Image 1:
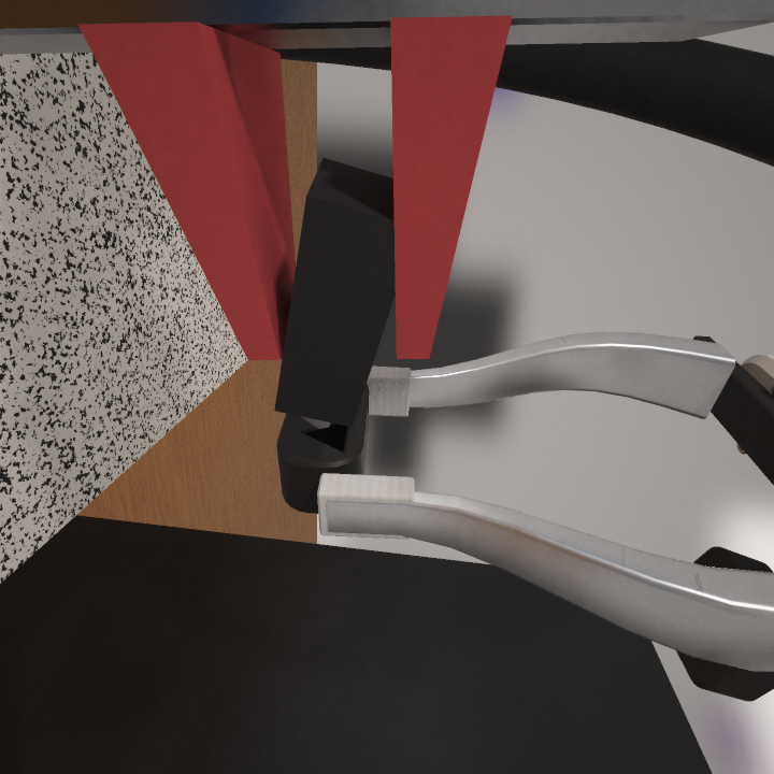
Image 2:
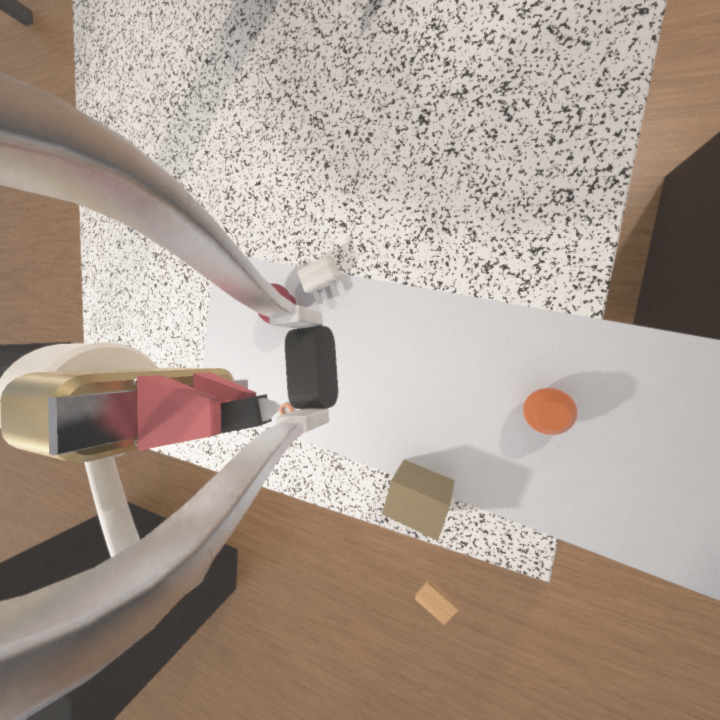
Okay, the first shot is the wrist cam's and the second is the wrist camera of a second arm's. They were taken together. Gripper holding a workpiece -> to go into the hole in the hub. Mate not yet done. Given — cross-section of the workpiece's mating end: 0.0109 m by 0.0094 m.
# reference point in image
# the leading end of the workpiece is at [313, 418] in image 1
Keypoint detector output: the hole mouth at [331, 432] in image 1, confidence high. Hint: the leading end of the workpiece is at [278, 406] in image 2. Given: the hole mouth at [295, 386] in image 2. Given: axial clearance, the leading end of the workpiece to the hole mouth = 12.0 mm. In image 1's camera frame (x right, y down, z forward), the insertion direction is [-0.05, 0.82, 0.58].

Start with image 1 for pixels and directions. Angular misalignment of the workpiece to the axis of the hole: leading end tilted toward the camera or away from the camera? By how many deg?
10° away
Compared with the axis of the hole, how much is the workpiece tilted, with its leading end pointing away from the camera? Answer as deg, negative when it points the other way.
10
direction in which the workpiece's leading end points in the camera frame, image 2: [0.97, -0.21, -0.14]
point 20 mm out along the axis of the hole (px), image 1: [329, 360]
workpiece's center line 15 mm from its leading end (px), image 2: [249, 412]
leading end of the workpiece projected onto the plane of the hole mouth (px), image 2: [299, 405]
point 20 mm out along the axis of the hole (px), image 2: [260, 387]
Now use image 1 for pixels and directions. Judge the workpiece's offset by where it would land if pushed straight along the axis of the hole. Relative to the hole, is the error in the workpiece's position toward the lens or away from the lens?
Toward the lens
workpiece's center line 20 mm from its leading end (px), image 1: [331, 343]
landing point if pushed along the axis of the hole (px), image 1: [315, 461]
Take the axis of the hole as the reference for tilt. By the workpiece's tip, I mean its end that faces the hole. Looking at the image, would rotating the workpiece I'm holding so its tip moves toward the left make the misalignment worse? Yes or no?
Yes
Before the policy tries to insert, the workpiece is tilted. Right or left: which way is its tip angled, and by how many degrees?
Left, 11 degrees
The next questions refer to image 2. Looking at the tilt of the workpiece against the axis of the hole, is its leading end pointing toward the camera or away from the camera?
away
